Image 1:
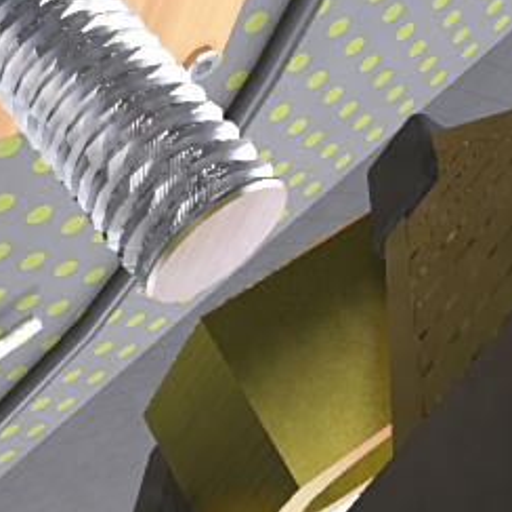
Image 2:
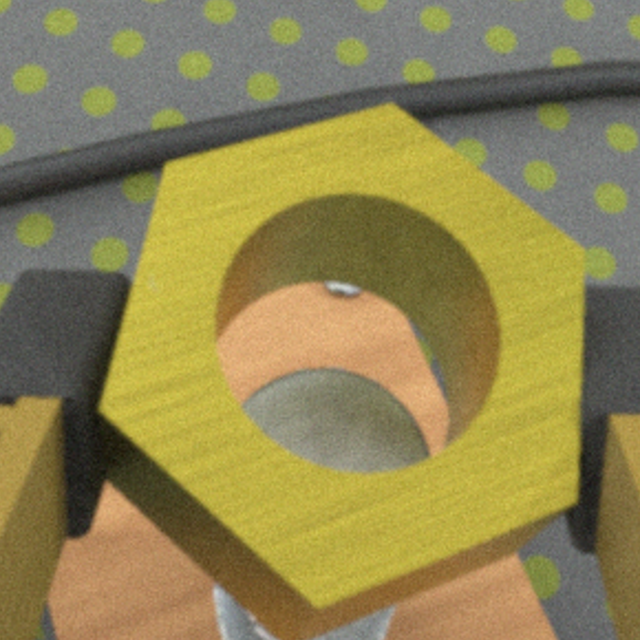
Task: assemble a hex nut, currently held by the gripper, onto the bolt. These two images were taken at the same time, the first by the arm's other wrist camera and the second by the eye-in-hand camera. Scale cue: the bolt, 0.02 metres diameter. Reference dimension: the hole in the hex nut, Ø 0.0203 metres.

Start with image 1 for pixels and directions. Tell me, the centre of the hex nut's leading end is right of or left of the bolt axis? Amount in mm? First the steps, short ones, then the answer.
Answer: Leading end at [294, 313], bolt at [222, 245]
Gap along the axis ≈ 10.8 mm
Pushed straight on, it lands at [233, 240]
Its miss has a component of 12.0 px right
Scale that way ≈ 9.16 px/mm
Offset = 12.0 / 9.16 = 1.3 mm
Answer: Right, 1.3 mm

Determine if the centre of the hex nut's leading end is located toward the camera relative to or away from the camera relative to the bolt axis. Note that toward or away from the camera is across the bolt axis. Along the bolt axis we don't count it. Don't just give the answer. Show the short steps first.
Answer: Image 1: leading end at [294, 313], bolt at [222, 245]
Image 2: leading end at [326, 400], bolt at [324, 469]
Let g be the gap along the axis, d the offset away from image 1's camera, and s the offset to the right in image 1
s ≈ 1.3 mm
In image 1 it looks 10.6 mm out along the axis: 0.94 g + 0.34 d = 10.6
In image 2 it looks 5.2 mm out along the axis: 0.35 g + 0.88 d + 0.33 s = 5.2
Solving: g = 10.9 mm, d = 1.1 mm
Answer: Away

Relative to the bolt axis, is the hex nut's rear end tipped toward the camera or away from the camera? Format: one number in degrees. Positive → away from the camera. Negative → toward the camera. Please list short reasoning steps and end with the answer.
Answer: Leading end at [294, 313]
10 mm back along its center line: [346, 393]
If it were straight, that would be at [355, 387]
The difference has a component of 0.6 px toward the camera
At about 1.39 px/mm, that's 0.6 / 1.39 = 0.4 mm
Its rear end leans asin(0.4 / 10) = 2° that way, so its leading end points away from the camera
Answer: -2
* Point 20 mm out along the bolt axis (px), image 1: [339, 388]
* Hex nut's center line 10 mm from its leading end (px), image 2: [344, 357]
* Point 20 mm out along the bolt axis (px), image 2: [341, 372]
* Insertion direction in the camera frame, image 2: [-0.08, 0.64, 0.76]
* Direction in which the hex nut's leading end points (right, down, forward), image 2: [-0.16, 0.57, 0.81]
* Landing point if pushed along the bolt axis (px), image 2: [318, 449]

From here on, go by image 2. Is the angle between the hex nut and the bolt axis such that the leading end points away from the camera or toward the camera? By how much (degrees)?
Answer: Away, 4°

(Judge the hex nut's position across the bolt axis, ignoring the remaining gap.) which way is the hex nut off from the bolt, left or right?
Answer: left

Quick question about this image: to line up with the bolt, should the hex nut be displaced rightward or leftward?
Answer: It should be displaced rightward.
